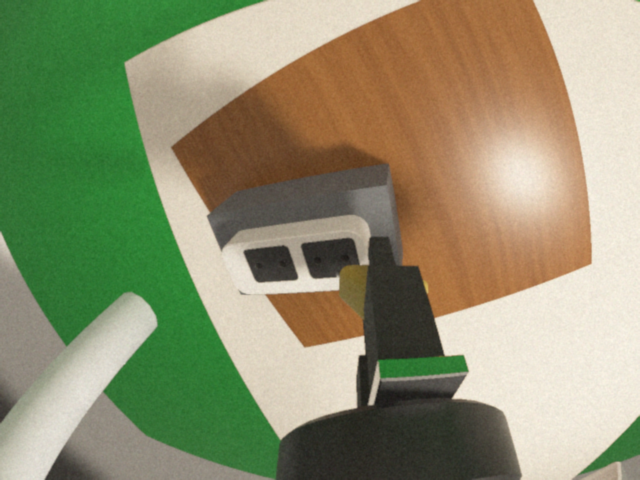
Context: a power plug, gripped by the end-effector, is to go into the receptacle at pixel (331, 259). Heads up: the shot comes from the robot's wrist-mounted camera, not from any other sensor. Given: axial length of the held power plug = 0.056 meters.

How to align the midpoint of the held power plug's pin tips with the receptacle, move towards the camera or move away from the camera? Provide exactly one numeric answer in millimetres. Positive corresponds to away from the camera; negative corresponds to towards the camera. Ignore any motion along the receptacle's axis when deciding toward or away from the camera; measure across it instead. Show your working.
Leading end at (354, 273), receptacle at (331, 259)
Gap along the axis ≈ 13.3 mm
Pushed straight in, it lands at (356, 261)
Its miss has a component of 5.7 px towards the camera
Scale that way ≈ 1.26 px/mm
Offset = 5.7 / 1.26 = 4.5 mm
Answer: 4.5
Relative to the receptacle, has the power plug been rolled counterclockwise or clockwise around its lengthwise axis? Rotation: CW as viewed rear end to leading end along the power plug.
Clockwise
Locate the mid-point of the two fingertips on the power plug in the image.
(374, 280)
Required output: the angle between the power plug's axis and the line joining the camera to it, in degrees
26
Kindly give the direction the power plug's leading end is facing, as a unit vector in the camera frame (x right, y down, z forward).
[-0.29, -0.15, 0.94]
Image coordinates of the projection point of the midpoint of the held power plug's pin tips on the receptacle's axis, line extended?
(326, 271)
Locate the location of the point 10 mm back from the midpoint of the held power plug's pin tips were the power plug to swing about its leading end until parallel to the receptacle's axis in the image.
(351, 282)
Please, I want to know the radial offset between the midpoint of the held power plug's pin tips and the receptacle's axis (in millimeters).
17.0
